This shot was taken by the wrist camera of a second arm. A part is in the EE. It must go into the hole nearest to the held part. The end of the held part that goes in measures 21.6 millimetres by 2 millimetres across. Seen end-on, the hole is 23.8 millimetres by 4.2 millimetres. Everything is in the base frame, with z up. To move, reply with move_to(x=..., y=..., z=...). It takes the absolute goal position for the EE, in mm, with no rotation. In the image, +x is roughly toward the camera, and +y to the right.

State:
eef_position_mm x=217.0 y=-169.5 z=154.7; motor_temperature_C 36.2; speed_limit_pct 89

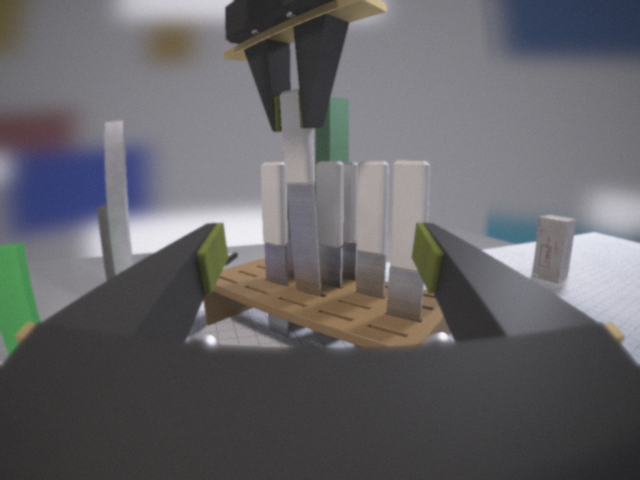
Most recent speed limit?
89%
